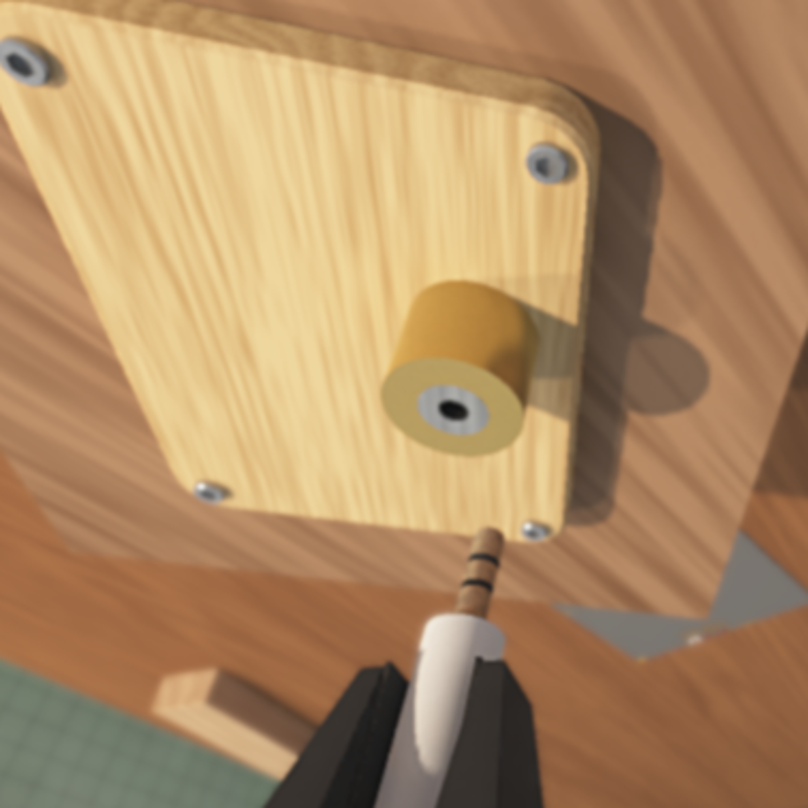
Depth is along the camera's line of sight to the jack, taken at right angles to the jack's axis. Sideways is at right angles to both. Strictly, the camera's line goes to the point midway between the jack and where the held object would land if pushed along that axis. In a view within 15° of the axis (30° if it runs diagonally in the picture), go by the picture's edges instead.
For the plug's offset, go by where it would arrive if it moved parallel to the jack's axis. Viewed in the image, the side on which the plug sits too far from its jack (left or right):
Right

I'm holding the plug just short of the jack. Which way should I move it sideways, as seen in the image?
Left.

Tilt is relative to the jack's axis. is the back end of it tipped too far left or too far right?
left
